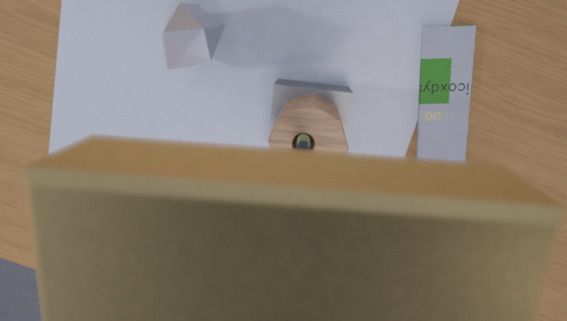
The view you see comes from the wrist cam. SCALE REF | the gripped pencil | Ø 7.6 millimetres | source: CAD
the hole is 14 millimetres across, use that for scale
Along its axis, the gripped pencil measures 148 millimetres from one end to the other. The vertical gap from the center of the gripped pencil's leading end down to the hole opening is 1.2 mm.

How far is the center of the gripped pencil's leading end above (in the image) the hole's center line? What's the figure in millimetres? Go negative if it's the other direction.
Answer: 3.0
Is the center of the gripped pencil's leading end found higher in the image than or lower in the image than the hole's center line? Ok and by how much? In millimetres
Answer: 3.0 mm higher
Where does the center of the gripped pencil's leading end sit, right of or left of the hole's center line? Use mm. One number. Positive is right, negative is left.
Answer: 0.2
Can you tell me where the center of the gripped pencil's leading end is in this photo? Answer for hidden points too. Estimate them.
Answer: (303, 139)
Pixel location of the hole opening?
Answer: (303, 144)
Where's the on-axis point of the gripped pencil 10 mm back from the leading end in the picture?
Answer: (303, 144)
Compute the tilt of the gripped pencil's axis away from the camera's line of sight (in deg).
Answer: 14
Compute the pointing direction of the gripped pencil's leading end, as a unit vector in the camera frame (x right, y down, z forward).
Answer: [0.04, -0.28, 0.96]
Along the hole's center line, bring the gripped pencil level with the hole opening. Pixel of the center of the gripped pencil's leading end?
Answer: (303, 139)
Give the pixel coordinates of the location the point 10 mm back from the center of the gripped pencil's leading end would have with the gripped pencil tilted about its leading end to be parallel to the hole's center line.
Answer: (303, 144)
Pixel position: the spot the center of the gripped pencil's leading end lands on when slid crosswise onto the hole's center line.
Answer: (303, 144)
